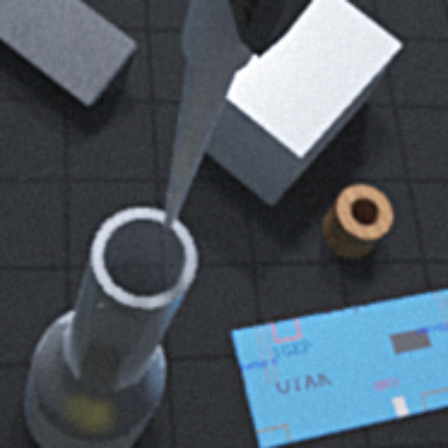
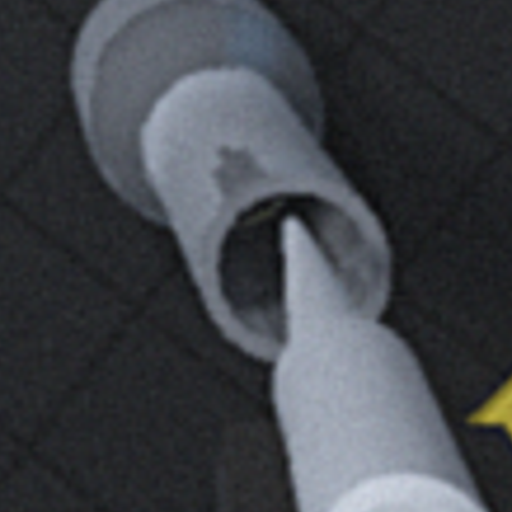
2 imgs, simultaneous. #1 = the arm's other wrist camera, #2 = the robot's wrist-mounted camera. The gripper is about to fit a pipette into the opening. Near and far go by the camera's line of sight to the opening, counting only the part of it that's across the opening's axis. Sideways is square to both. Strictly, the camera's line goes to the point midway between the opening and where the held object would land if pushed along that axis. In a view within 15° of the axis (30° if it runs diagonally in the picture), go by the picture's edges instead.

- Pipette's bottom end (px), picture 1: [167, 225]
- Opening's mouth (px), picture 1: [144, 256]
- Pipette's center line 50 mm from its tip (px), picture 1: [214, 60]
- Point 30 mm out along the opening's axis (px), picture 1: [172, 186]
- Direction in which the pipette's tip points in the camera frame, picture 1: [-0.20, 0.62, 0.76]
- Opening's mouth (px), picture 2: [294, 268]
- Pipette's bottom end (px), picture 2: [292, 226]
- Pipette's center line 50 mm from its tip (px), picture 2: [343, 376]
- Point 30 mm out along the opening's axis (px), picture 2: [352, 368]
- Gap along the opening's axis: 4.8 mm
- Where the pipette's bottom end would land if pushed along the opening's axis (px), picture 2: [284, 214]
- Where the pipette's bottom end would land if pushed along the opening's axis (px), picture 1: [163, 235]

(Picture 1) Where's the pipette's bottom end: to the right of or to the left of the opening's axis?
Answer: Right

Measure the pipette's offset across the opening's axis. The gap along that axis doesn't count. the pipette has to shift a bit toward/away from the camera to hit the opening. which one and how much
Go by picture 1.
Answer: toward, 5.1 mm

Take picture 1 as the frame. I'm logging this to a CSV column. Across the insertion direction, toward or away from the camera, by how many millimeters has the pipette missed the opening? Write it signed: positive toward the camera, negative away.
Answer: -5.1

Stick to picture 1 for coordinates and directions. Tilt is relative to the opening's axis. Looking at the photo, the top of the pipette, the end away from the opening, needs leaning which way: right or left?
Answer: right

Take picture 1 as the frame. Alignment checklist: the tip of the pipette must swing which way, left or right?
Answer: left

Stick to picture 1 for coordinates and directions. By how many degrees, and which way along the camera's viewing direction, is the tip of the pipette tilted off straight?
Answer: 4° toward the camera

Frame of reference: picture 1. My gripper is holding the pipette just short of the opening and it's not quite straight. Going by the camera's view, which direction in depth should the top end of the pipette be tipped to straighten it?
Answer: Toward the camera
